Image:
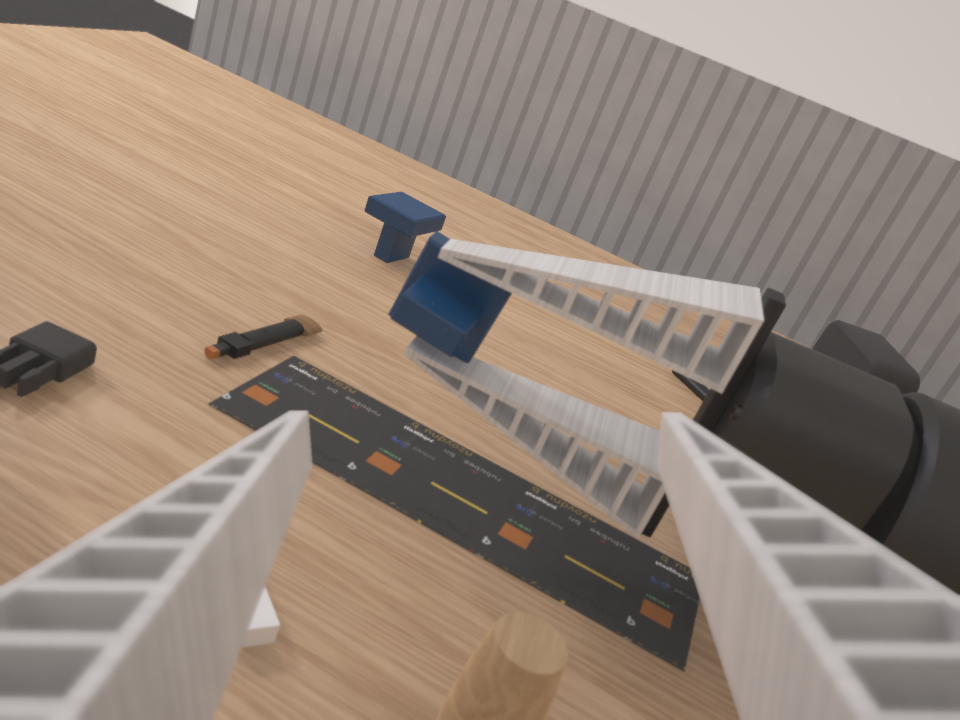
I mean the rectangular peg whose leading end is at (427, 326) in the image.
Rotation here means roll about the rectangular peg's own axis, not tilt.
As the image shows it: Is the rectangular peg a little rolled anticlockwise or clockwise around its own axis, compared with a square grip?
Clockwise
